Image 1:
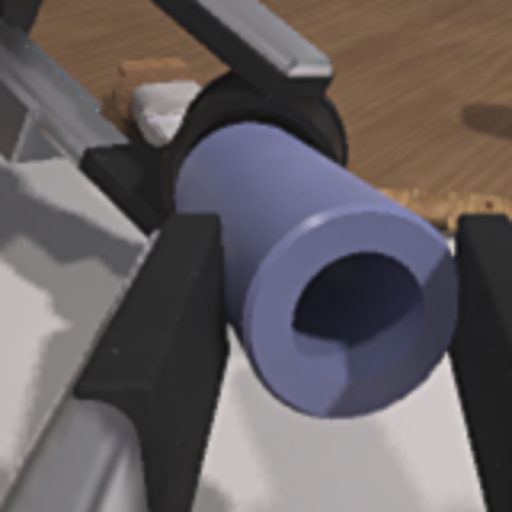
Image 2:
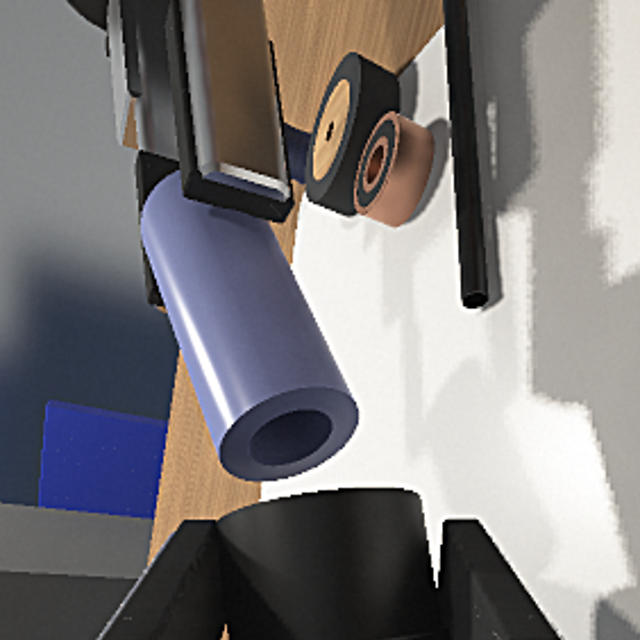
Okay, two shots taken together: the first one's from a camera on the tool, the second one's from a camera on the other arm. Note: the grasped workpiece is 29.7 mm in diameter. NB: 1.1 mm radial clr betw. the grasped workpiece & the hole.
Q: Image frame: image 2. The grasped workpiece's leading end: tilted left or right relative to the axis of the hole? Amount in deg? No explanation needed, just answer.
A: Right, 13°
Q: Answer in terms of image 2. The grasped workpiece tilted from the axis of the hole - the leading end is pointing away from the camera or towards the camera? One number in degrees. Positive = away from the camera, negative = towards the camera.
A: -14
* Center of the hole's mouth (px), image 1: [252, 186]
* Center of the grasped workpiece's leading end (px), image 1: [249, 197]
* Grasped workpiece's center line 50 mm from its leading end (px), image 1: [324, 278]
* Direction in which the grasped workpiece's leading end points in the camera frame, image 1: [-0.33, -0.30, 0.89]
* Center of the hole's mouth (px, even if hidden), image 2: [319, 514]
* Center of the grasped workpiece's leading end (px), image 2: [291, 439]
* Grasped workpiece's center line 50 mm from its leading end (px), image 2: [220, 269]
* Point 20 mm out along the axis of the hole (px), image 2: [305, 418]
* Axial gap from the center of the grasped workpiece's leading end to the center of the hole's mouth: 16.0 mm
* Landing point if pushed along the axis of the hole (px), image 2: [301, 516]
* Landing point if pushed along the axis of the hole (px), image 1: [257, 172]
